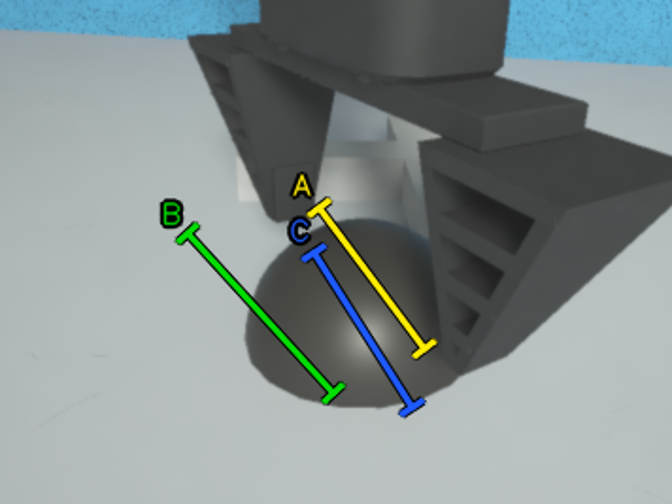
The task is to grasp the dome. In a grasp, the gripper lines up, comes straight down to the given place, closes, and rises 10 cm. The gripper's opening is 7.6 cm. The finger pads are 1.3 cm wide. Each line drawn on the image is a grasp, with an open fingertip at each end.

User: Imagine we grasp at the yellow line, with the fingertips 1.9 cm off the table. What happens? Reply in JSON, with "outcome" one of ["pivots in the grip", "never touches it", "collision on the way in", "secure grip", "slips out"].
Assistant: {"outcome": "slips out"}
